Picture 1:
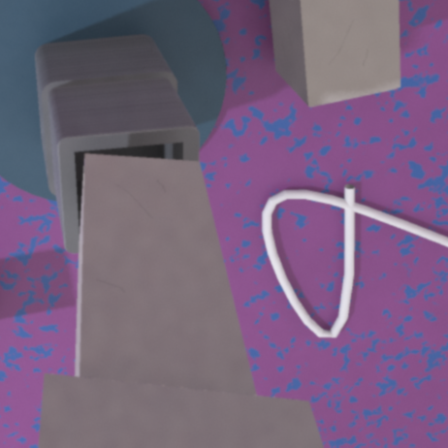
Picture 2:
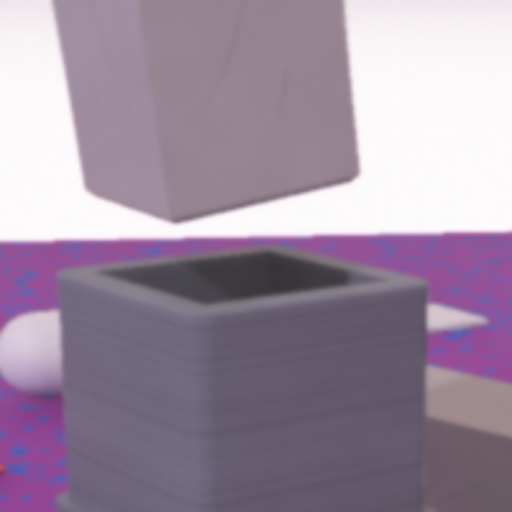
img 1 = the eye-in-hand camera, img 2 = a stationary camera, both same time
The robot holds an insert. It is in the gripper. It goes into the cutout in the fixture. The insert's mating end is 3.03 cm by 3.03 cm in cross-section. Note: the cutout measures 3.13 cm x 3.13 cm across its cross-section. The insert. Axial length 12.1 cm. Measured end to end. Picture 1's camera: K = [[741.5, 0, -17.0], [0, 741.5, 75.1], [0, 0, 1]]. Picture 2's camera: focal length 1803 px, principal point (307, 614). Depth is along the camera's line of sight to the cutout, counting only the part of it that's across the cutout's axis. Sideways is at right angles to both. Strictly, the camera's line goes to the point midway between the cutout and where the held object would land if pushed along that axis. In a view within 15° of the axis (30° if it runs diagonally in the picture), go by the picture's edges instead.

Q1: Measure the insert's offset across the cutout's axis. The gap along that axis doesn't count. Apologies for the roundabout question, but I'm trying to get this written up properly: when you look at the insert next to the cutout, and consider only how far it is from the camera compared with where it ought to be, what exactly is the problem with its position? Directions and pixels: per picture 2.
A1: It's too far from the camera

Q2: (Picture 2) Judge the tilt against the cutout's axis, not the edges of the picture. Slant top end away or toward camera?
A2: away

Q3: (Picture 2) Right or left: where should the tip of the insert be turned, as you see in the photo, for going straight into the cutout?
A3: left

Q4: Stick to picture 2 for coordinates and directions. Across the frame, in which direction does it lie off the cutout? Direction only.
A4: left

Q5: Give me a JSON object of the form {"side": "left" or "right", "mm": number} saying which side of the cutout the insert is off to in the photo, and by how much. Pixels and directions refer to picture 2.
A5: {"side": "left", "mm": 2.6}
